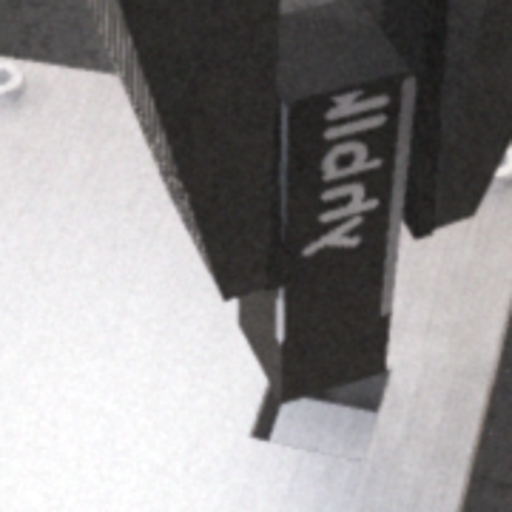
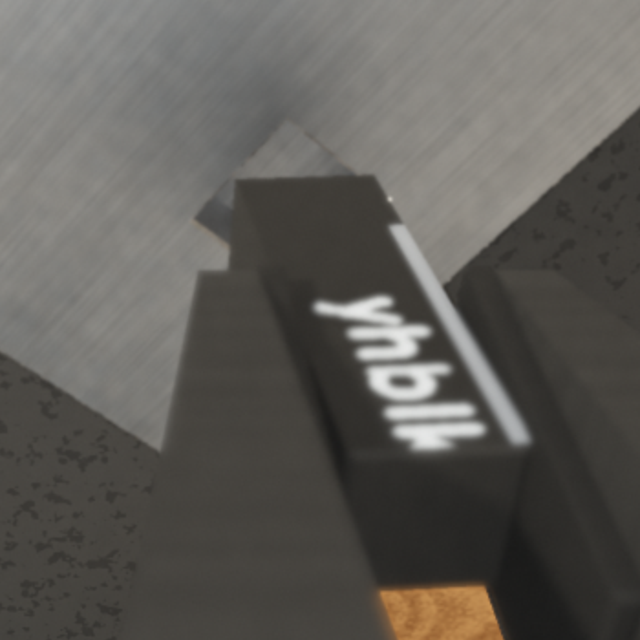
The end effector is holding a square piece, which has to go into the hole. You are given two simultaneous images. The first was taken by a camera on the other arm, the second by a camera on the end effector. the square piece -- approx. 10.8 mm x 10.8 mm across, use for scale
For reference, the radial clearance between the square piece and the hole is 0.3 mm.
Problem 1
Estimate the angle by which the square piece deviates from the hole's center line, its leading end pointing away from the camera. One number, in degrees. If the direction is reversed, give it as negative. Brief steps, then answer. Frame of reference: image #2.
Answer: If it were straight, the square piece would be seen about 31° from end-on
It's seen about 31° from end-on
Its rear end leans 31 - 31 = 0°
So: 0
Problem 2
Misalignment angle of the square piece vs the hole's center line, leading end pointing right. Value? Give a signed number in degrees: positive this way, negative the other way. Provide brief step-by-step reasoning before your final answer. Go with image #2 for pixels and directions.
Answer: Leading end at [296, 237]
30 mm back along its center line: [399, 462]
If it were straight, that would be at [364, 476]
The difference has a component of 37.7 px right
At about 16.28 px/mm, that's 37.7 / 16.28 = 2.3 mm
Its rear end leans asin(2.3 / 30) = 4° that way, so its leading end points left
So: -4
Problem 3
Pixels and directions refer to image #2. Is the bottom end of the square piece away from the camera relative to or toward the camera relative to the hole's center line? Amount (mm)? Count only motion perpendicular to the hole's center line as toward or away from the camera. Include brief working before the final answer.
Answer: Image #2: leading end at [296, 237], hole at [289, 210]
Image #1: leading end at [310, 351], hole at [322, 401]
Let g be the gap along the axis, d the offset away from image #2's camera, and s the offset to the right in image #2
s ≈ 0.0 mm
In image #2 it looks 2.2 mm out along the axis: 0.5 g + 0.86 d = 2.2
In image #1 it looks 4.9 mm out along the axis: 0.59 g - 0.6 d + 0.54 s = 4.9
Solving: g = 6.9 mm, d = -1.4 mm
So: Toward, 1.4 mm
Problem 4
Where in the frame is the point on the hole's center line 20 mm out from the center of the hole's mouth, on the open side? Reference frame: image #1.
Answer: [319, 269]
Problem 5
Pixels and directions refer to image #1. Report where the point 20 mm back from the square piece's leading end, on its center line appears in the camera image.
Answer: [318, 199]
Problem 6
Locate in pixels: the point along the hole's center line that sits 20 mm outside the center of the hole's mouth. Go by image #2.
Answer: [327, 344]
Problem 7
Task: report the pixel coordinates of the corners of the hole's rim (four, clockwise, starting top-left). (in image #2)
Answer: [287, 122], [386, 199], [291, 291], [193, 220]
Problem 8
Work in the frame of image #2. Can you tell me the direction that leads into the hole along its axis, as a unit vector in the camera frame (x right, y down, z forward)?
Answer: [-0.01, -0.60, 0.80]
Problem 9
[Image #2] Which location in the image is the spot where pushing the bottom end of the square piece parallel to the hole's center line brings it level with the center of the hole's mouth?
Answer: [285, 195]
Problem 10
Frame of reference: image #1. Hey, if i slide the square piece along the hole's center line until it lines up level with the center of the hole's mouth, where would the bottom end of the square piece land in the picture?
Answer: [312, 393]
